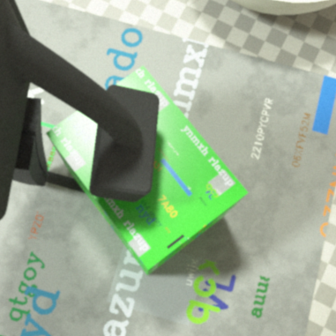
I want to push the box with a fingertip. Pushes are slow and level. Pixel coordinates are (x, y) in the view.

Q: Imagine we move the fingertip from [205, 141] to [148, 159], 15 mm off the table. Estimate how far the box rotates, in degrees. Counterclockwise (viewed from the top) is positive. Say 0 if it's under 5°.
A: 20
